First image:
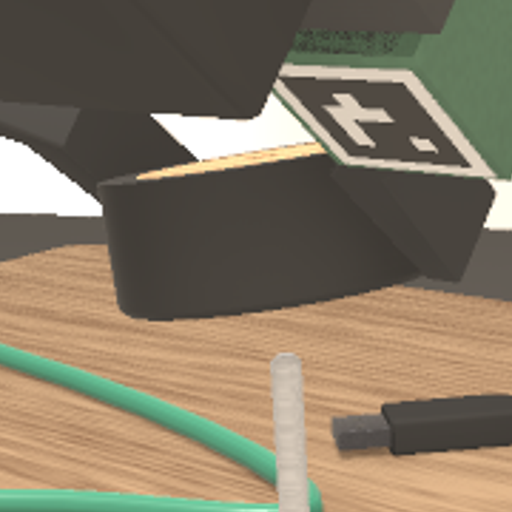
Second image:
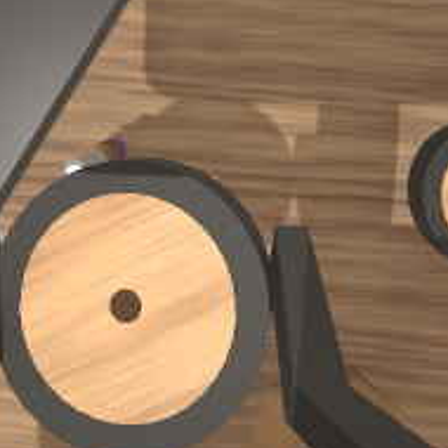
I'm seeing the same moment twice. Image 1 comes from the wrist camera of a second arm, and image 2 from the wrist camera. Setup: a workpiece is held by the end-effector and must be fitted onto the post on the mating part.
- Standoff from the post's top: 13 mm
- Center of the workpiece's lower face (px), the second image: (147, 285)
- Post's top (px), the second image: (74, 171)
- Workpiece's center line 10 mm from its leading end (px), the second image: (132, 299)
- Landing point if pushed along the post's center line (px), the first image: (287, 401)
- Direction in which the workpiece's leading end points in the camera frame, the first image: [0.16, 0.96, 0.22]
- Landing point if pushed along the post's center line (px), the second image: (151, 268)
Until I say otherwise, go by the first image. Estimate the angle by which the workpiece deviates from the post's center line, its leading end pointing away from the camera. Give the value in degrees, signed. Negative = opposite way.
-6
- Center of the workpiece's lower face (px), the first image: (281, 288)
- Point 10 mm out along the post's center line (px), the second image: (64, 176)
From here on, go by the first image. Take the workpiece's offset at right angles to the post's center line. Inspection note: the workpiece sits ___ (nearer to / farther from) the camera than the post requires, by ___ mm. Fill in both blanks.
Nearer to, 19 mm
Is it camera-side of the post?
Yes.
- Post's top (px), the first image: (285, 355)
